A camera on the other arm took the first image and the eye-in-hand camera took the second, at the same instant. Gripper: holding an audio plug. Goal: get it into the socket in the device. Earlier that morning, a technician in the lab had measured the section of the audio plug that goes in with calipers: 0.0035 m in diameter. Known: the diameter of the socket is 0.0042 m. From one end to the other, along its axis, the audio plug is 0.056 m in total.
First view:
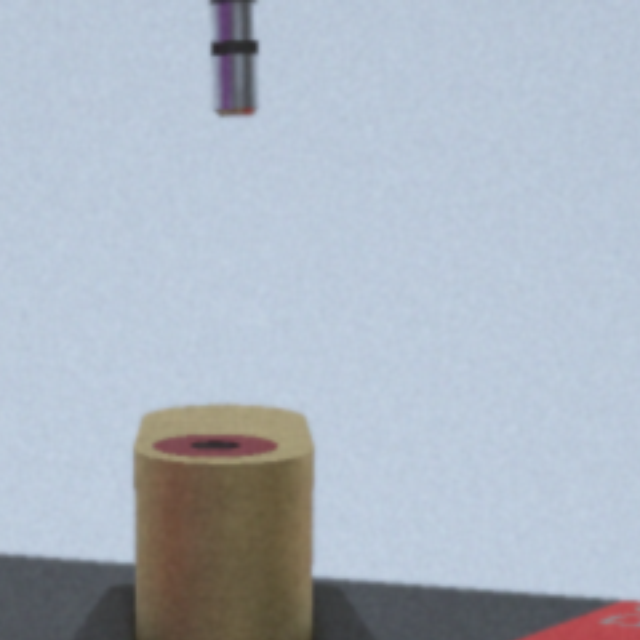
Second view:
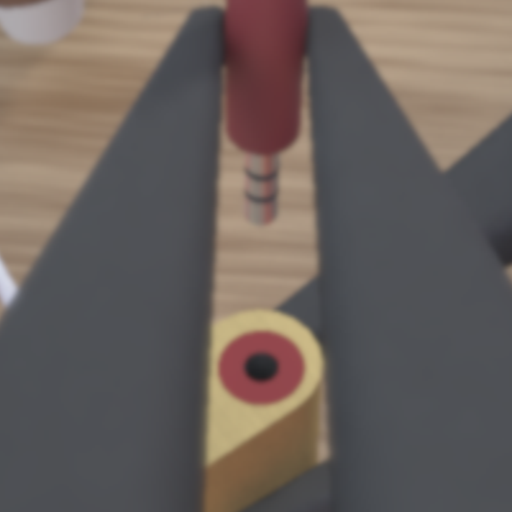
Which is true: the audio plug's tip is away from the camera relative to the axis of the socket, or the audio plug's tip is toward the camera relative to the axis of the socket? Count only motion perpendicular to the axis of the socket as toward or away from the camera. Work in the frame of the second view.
Away
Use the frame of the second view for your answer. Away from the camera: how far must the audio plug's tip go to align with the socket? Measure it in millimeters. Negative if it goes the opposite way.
-2
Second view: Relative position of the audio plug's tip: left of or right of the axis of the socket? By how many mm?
0 mm
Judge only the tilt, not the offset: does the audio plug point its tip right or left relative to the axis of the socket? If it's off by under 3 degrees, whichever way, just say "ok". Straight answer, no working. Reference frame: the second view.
ok
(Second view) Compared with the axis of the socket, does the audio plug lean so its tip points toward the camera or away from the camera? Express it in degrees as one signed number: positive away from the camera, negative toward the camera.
1
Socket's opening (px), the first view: (215, 445)
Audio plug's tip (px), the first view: (236, 116)
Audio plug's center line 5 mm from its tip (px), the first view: (234, 44)
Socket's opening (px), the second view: (261, 367)
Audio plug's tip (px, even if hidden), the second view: (260, 215)
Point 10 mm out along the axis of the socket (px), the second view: (260, 316)
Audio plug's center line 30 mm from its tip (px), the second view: (266, 8)
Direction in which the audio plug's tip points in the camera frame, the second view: [-0.03, 0.69, 0.72]
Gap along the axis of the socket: 25 mm
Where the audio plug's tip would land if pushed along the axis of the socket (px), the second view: (262, 352)
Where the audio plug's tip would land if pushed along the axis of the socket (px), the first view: (235, 448)
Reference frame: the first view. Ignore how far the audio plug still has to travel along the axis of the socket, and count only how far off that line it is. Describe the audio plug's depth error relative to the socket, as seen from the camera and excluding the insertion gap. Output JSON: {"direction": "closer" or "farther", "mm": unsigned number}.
{"direction": "closer", "mm": 1}
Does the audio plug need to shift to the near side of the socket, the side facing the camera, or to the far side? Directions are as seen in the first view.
far
